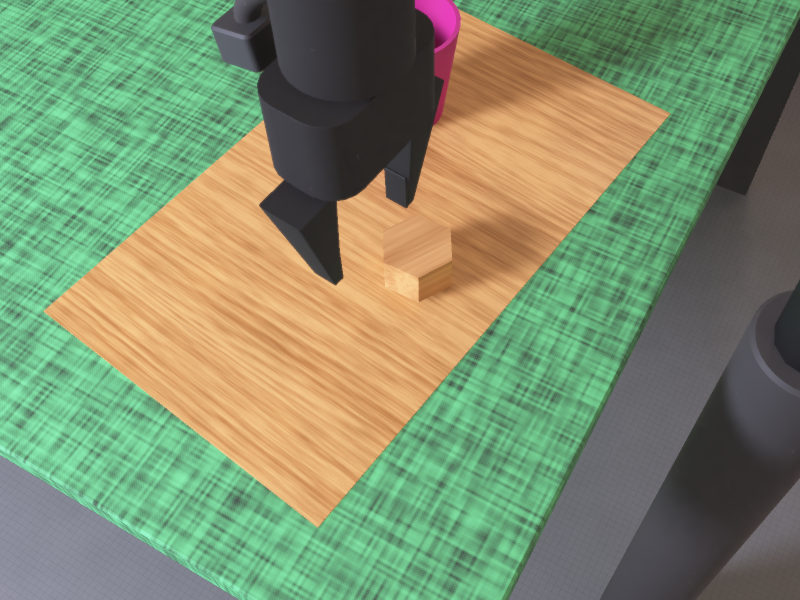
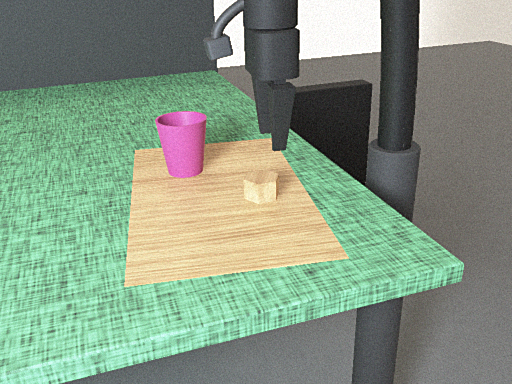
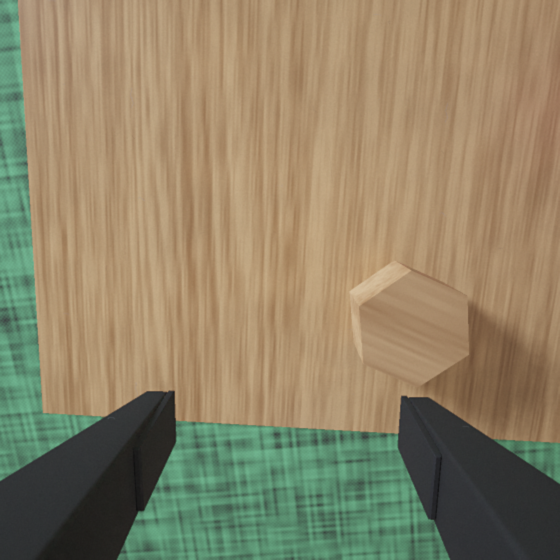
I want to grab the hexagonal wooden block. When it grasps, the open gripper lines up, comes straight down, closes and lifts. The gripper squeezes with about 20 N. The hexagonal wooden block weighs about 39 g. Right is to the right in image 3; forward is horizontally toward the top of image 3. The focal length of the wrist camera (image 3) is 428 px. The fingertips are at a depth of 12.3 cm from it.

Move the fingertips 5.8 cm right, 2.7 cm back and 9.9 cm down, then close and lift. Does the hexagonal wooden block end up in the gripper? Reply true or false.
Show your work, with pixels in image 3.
Open fingertips: (337, 369) and (460, 372)
Their height above the table: 0.9 cm
Way in: clear.
The fingers overlap it by 2.3 cm from their tips.
They meet a corner or a slope.
That's too steep for friction to hold.
Answer: false
